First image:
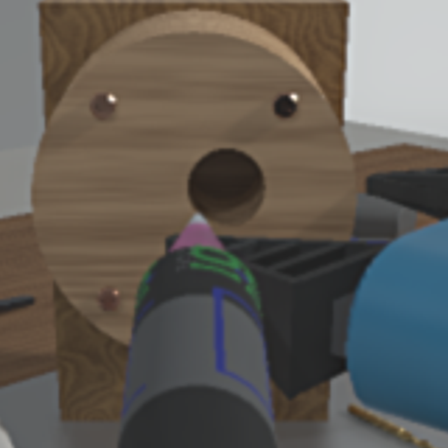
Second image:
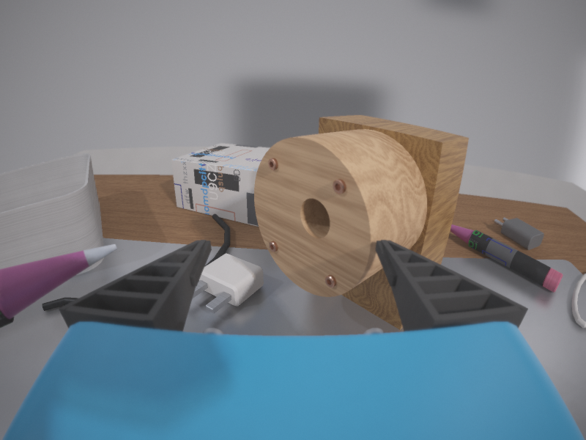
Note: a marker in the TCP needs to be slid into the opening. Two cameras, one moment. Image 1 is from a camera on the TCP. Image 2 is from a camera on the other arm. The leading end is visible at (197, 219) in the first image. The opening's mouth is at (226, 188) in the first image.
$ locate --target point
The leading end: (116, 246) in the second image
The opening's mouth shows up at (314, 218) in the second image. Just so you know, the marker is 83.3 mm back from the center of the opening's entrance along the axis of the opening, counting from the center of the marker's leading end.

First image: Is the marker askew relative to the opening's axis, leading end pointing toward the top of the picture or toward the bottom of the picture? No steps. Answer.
Up
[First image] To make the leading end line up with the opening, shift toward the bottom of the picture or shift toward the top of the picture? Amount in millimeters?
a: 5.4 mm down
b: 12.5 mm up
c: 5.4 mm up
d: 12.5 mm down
d
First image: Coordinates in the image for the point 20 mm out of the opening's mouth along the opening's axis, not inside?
(228, 207)
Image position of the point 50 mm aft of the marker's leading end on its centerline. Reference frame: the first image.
(197, 324)
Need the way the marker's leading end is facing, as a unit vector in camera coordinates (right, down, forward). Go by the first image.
[0.00, -0.51, 0.86]
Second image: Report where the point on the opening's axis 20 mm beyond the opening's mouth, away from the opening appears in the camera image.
(280, 231)
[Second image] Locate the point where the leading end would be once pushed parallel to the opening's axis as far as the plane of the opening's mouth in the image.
(305, 188)
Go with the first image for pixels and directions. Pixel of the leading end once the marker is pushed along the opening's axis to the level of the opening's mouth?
(197, 134)
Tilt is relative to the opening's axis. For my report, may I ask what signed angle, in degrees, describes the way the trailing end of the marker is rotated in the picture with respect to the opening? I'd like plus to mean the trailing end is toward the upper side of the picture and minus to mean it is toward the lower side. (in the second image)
-3°
